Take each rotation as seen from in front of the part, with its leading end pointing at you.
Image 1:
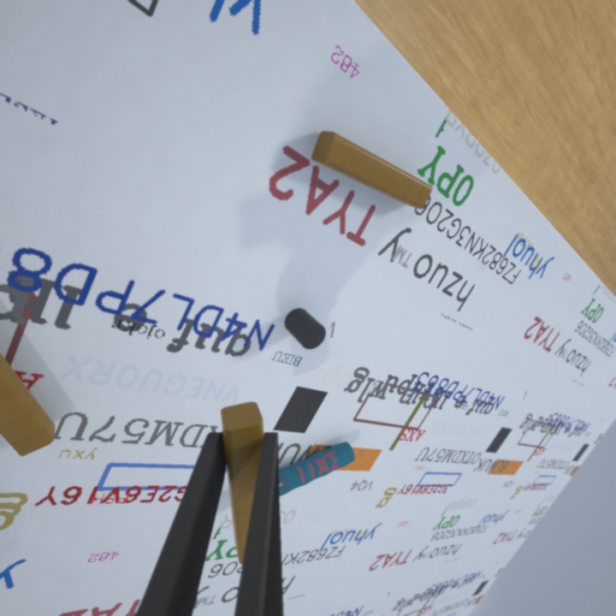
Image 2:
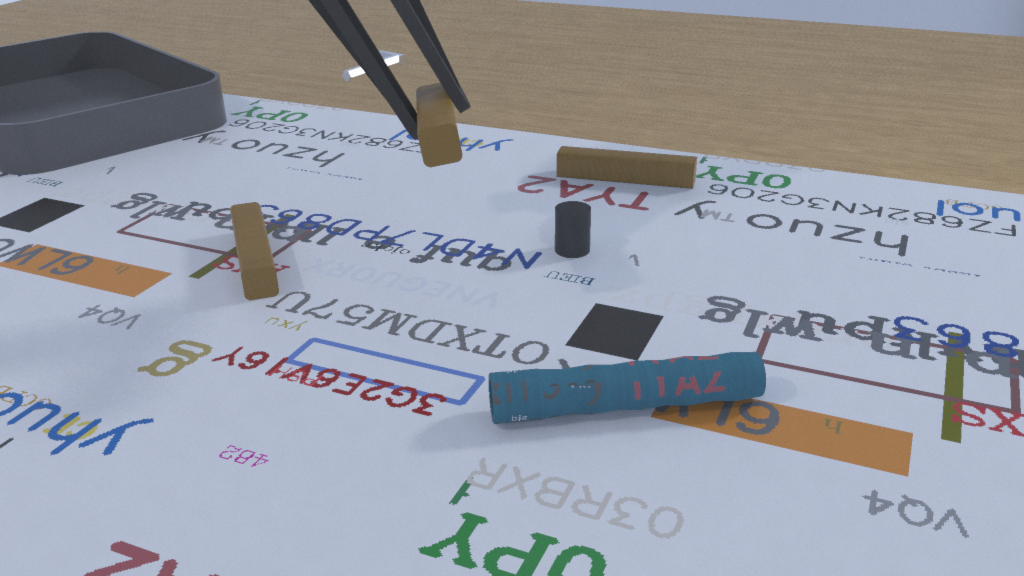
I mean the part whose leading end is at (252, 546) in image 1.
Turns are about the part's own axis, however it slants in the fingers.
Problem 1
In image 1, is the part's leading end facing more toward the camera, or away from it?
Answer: away
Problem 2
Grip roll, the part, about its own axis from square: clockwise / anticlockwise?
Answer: clockwise
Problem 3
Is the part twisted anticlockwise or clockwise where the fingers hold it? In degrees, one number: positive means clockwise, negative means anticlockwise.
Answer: 20
